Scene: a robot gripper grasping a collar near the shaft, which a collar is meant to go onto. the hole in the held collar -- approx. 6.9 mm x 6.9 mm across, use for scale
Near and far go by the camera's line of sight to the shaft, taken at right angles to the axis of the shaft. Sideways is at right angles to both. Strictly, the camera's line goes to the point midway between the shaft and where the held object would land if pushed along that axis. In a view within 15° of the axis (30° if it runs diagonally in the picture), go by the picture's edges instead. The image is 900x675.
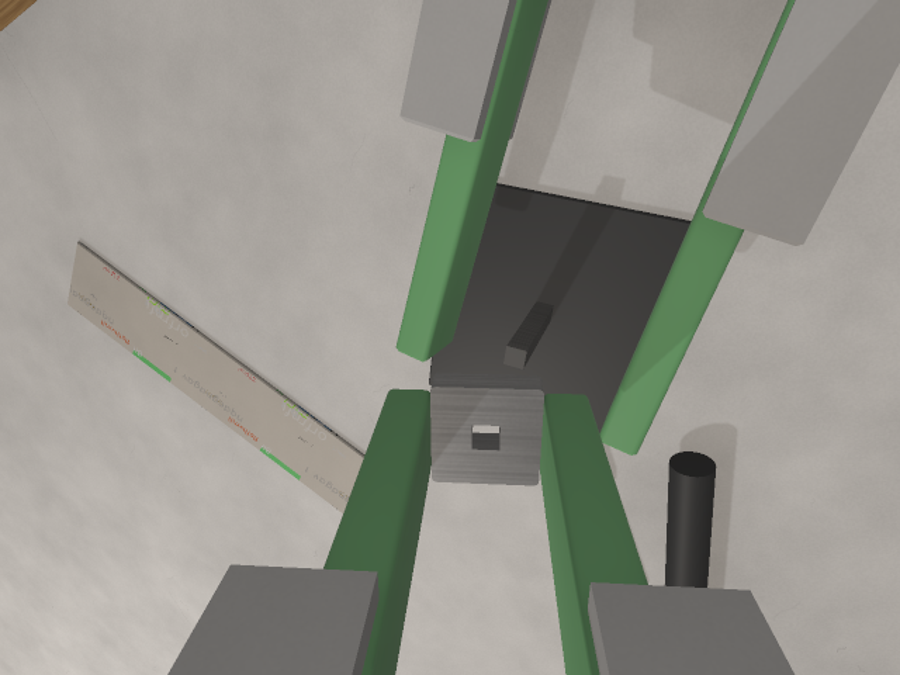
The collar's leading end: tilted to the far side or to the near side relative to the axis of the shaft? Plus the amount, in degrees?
Far side, 10°

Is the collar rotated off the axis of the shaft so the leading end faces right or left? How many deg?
Left, 14°

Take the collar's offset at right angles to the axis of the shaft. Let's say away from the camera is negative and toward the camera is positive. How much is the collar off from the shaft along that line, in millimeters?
-1.2 mm

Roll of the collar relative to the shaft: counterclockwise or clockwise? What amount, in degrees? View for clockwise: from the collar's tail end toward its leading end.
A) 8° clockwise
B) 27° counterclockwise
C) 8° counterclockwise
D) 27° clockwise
C

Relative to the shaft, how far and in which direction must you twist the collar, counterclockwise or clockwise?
Twist it 8° clockwise.

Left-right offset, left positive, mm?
-2.3 mm

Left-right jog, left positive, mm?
2.3 mm
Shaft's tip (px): [514, 357]
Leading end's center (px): [486, 421]
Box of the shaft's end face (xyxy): [503, 345, 526, 369]
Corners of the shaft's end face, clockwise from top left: [506, 345], [526, 351], [523, 369], [503, 363]
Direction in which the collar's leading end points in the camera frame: [0.07, -0.37, 0.93]
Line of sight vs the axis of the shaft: 30°
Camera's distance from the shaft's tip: 18.0 cm
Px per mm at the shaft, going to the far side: 2.8

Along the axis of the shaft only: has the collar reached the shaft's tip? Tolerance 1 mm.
No
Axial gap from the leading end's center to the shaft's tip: 33.9 mm
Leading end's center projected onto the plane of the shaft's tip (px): [519, 364]
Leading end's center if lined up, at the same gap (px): [480, 413]
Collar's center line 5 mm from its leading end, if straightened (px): [480, 431]
